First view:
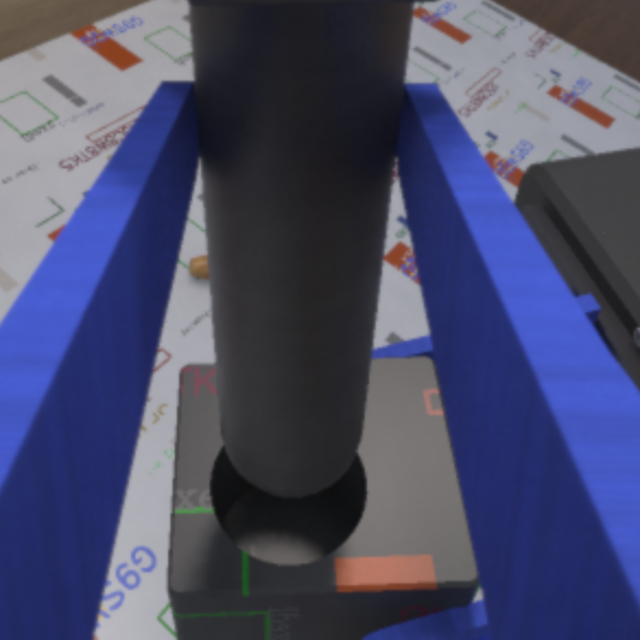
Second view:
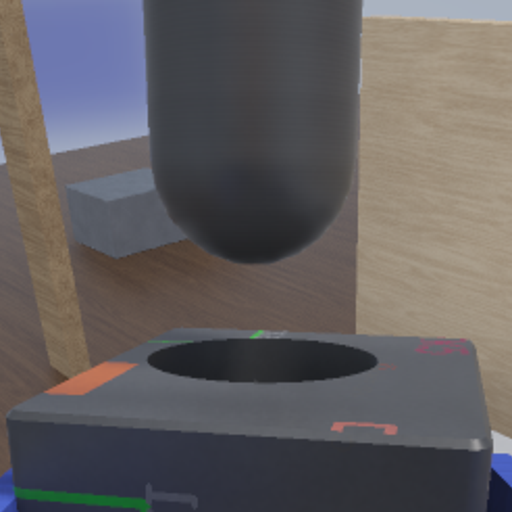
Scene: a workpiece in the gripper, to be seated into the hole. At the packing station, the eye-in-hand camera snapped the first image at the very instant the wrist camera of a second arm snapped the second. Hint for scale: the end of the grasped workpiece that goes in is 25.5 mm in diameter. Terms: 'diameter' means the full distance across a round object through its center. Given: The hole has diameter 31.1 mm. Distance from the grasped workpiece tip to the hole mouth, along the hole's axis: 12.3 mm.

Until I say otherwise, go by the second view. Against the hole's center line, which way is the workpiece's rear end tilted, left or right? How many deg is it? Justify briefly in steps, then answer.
Leading end at [253, 262]
20 mm back along its center line: [253, 89]
If it were straight, that would be at [253, 89]
The difference has a component of 0.3 px left
At about 8.29 px/mm, that's 0.3 / 8.29 = 0.0 mm
Its rear end leans asin(0.0 / 20) = 0° that way
Answer: 0°
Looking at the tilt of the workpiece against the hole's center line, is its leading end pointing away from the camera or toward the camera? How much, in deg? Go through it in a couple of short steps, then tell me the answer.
Leading end at [253, 262]
20 mm back along its center line: [253, 89]
If it were straight, that would be at [253, 89]
The difference has a component of 0.1 px toward the camera
At about 1.0 px/mm, that's 0.1 / 1.0 = 0.1 mm
Its rear end leans asin(0.1 / 20) = 0° that way
Answer: 0°
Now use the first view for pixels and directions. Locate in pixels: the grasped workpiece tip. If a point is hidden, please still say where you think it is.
[290, 455]
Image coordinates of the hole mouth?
[288, 482]
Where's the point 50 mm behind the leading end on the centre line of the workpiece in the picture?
[294, 280]
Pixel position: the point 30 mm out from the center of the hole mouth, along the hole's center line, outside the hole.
[289, 396]
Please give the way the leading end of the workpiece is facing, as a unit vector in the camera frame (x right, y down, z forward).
[0.00, 0.78, 0.63]
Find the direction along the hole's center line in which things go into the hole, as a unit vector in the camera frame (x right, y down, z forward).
[0.01, 0.78, 0.63]
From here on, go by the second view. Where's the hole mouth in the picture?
[262, 357]
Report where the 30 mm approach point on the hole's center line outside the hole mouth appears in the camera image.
[263, 110]
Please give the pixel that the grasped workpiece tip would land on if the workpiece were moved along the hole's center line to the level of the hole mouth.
[253, 357]
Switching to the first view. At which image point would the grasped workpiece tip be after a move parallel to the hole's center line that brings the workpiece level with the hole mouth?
[290, 488]
